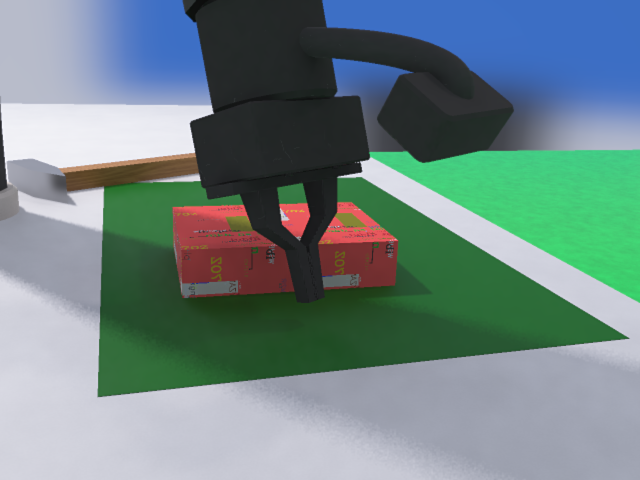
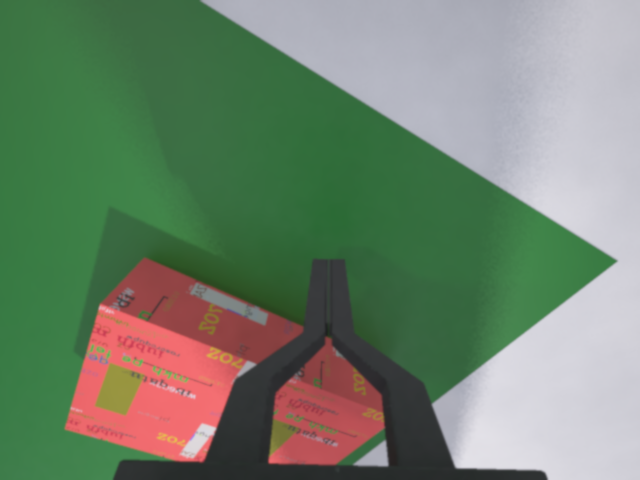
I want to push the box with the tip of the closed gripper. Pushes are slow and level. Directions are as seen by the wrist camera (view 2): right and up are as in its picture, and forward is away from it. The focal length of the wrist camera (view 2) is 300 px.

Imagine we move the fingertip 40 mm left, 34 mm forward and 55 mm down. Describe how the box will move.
It slides along with almost no turn.
